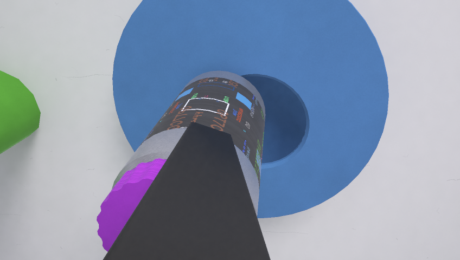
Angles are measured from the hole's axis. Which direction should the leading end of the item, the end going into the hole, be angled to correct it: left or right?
right
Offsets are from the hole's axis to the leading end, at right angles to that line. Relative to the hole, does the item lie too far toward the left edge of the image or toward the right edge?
It lies too far toward the left edge.
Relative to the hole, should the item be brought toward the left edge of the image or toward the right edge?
It should be brought toward the right edge.
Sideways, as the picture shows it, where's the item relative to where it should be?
Too far left
